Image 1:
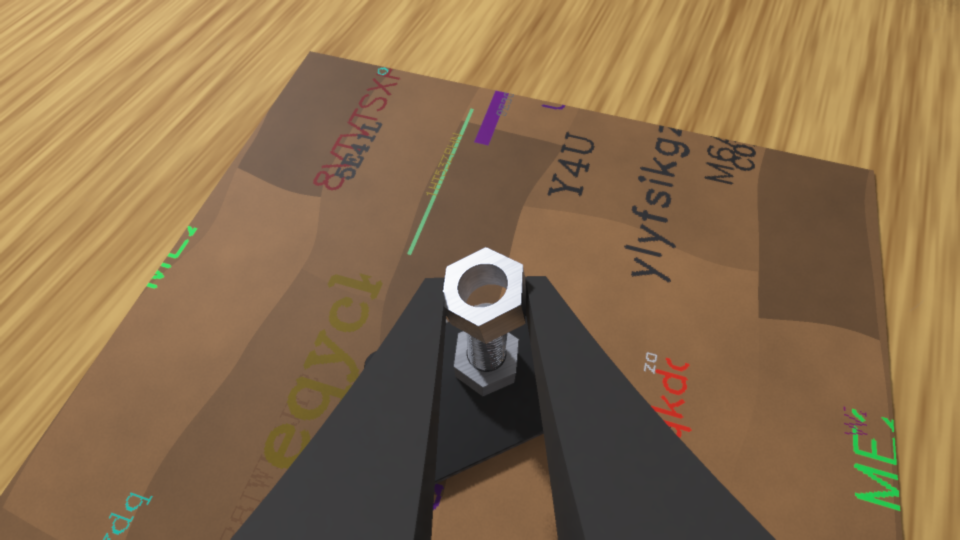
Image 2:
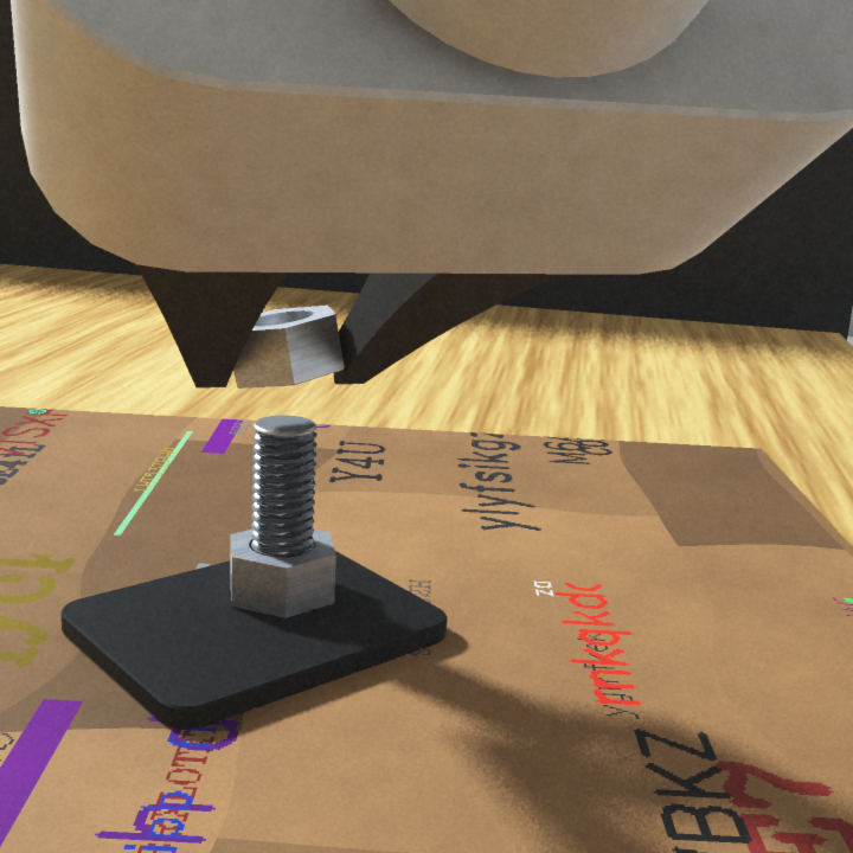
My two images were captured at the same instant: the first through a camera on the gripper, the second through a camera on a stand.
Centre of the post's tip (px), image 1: (487,321)
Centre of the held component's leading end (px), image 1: (489,305)
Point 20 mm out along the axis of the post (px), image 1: (487,296)
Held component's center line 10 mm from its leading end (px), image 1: (484,290)
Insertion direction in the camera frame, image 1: [0.00, 0.49, 0.87]
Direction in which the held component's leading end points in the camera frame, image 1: [0.18, 0.54, 0.82]
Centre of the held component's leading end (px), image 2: (288,373)
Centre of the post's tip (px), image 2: (285,423)
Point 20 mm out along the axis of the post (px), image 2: (286,343)
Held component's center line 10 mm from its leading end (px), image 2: (281,333)
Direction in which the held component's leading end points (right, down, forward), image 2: [0.13, 0.95, 0.27]
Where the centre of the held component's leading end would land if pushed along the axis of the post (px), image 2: (287,422)
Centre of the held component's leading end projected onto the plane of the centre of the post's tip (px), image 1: (488,320)
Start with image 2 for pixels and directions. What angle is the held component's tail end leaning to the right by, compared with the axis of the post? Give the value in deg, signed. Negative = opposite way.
-11
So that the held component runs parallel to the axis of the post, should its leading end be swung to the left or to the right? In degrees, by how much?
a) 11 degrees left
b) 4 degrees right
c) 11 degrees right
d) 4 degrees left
a
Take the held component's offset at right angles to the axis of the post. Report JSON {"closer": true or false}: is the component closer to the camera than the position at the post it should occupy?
{"closer": false}
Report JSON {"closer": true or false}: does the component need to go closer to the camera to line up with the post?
{"closer": true}
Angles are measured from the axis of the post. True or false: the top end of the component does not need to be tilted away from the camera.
True
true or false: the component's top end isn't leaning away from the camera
false
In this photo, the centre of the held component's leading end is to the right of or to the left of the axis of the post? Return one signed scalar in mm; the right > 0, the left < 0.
1
